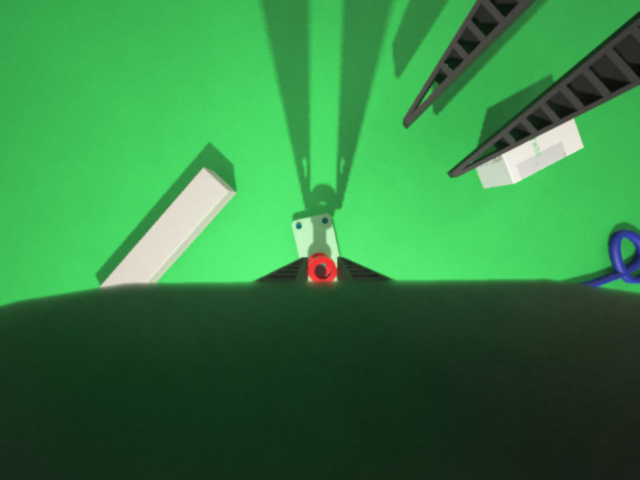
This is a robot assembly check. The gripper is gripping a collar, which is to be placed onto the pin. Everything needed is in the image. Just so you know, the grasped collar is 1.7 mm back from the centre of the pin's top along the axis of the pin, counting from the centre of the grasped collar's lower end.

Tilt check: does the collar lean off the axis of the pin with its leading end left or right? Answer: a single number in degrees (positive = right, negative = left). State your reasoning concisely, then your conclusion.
Leading end at (322, 268)
10 mm back along its center line: (322, 272)
If it were straight, that would be at (322, 272)
The difference has a component of 0.0 px right
At about 1.54 px/mm, that's 0.0 / 1.54 = 0.0 mm
Its rear end leans asin(0.0 / 10) = 0° that way
Final answer: 0

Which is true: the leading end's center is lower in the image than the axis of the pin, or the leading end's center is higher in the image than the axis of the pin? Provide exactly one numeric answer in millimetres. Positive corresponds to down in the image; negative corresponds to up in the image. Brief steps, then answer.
Leading end at (322, 268), pin at (319, 271)
Gap along the axis ≈ 1.7 mm
Pushed straight on, it lands at (322, 268)
Its miss has a component of 3.4 px up in the image
Scale that way ≈ 1.39 px/mm
Offset = 3.4 / 1.39 = 2.4 mm
Final answer: -2.4

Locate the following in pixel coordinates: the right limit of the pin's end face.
(326, 271)

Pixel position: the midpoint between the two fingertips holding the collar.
(322, 268)

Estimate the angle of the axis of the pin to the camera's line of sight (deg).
14

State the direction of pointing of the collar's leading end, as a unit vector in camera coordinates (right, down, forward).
[-0.02, -0.14, 0.99]

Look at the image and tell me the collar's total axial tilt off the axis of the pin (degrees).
0

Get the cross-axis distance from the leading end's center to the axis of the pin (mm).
3.4
